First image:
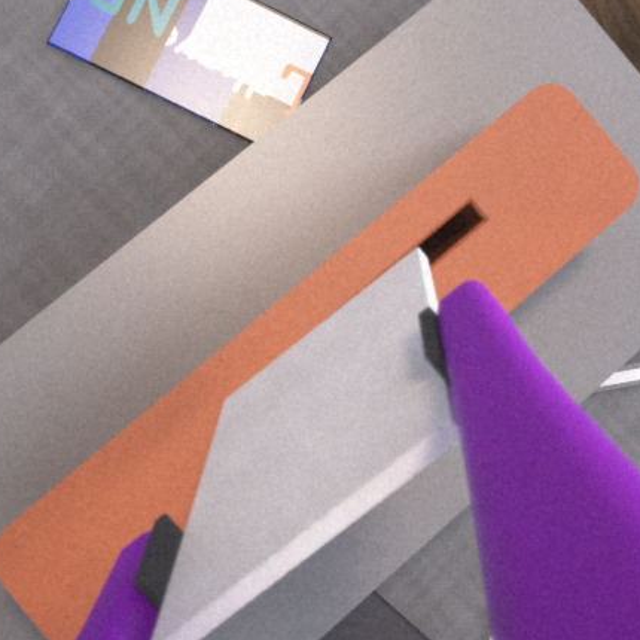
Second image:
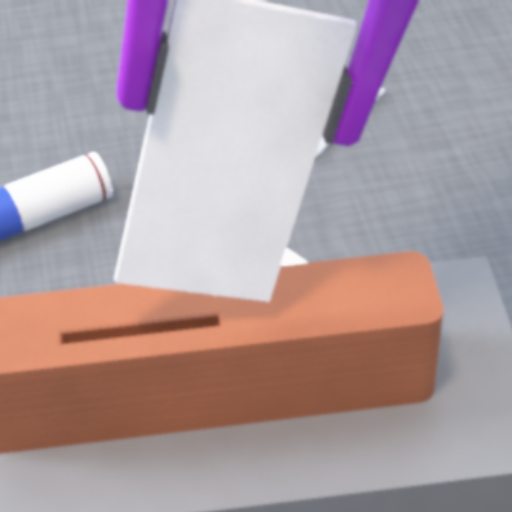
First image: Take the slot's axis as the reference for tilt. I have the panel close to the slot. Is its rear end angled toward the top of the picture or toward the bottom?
Bottom
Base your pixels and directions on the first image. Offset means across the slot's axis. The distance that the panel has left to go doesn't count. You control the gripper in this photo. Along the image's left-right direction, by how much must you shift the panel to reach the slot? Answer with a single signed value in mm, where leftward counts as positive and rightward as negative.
-11.6 mm
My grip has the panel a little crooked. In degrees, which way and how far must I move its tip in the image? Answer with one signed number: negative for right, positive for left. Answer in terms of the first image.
7.5°
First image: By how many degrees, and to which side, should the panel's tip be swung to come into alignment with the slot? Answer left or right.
7.5 degrees, left
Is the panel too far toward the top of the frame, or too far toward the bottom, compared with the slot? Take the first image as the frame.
Too far toward the bottom
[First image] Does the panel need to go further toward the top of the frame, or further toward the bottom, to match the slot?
Further toward the top
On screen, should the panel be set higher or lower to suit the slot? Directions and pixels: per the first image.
higher
